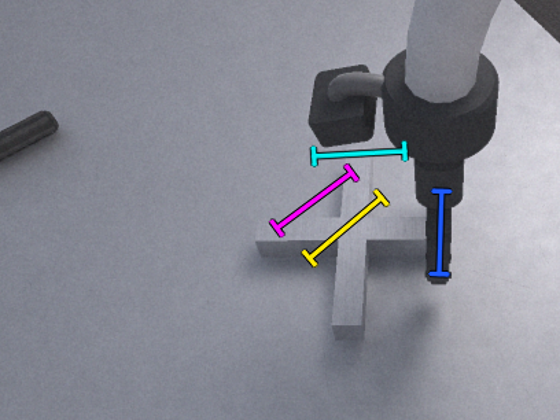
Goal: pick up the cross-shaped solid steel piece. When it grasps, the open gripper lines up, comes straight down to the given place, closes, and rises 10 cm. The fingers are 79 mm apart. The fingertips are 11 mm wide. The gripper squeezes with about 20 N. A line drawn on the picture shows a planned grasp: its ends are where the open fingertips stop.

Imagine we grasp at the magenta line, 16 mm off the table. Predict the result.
A finger hits the cross-shaped solid steel piece on the way in.
